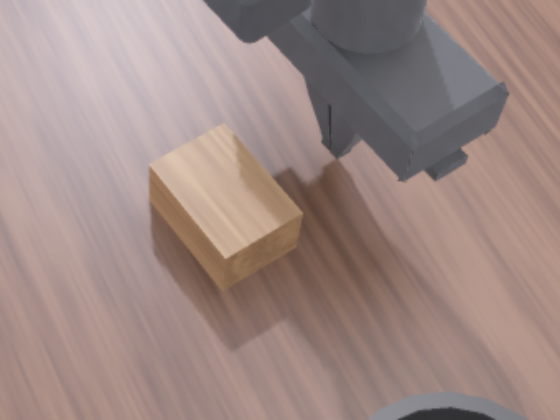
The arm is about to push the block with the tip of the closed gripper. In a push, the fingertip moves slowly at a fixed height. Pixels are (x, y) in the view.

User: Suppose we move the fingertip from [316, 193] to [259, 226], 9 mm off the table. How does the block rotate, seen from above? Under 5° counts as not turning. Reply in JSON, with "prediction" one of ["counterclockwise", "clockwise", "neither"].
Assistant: {"prediction": "clockwise"}
